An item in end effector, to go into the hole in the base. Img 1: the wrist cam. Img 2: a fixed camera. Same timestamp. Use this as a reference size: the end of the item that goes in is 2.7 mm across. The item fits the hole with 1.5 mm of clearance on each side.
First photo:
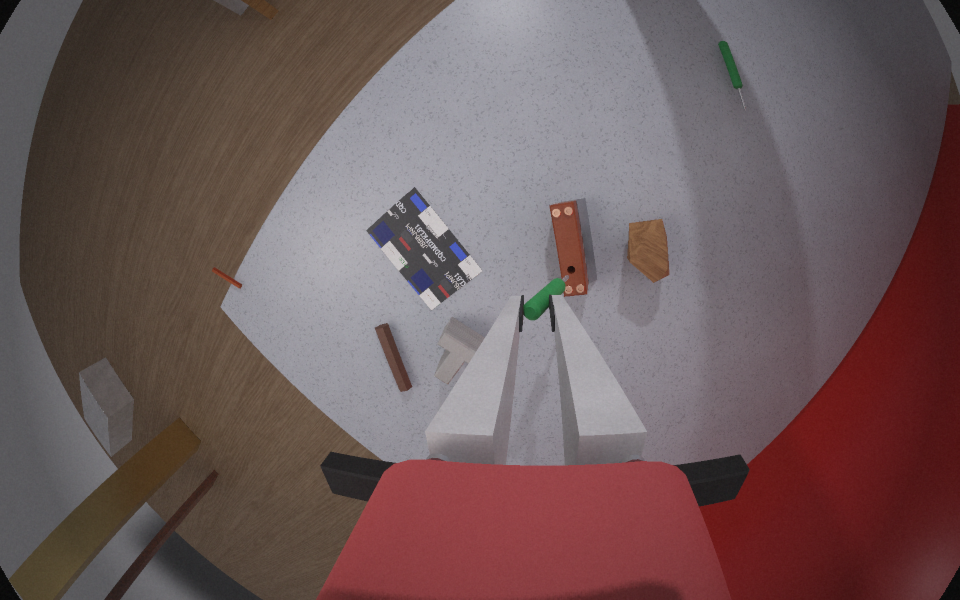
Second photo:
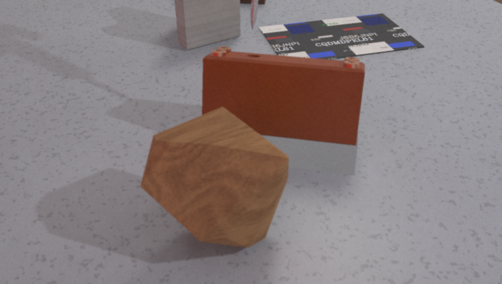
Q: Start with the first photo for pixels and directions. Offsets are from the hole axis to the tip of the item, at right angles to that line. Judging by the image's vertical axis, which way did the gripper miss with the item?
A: Down
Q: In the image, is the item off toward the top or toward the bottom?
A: Bottom
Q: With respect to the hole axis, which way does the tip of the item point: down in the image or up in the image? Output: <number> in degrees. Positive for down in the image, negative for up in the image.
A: -2
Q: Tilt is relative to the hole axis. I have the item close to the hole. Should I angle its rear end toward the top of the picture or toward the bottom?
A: Top
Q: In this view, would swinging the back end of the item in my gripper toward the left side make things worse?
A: Yes
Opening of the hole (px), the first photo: [571, 269]
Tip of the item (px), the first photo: [568, 275]
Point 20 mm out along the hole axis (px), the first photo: [568, 277]
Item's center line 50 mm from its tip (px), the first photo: [544, 299]
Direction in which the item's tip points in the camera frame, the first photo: [0.49, -0.31, 0.81]
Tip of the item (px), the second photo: [252, 28]
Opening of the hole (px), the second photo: [253, 56]
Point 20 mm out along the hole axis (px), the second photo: [255, 6]
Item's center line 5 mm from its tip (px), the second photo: [253, 16]
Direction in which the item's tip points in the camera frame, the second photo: [-0.10, 0.98, 0.16]
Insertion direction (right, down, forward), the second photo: [-0.05, 0.94, 0.34]
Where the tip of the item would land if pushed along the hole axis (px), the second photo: [251, 55]
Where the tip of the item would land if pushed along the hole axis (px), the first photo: [570, 271]
